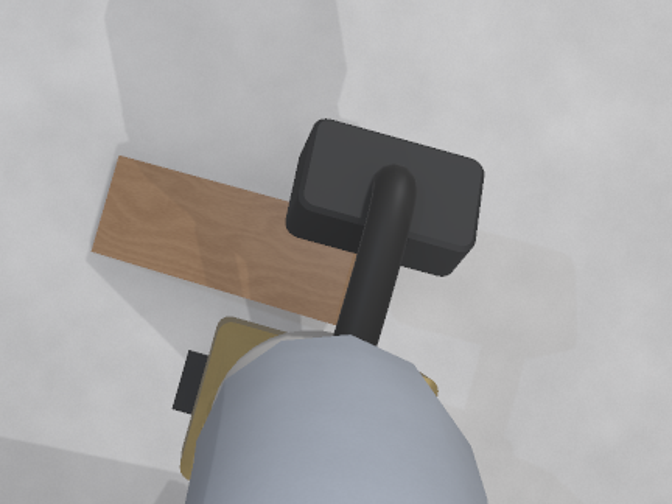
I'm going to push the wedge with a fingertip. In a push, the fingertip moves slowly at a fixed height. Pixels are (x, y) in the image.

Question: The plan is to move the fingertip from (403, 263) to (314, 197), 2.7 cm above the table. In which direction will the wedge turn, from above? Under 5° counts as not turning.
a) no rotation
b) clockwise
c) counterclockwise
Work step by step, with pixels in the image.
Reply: In the image, it goes mostly left.
The center of mass is at (258, 247).
The push's line passes above the center of mass.
Pushing left, above the center of mass, turns it counterclockwise.
Answer: c
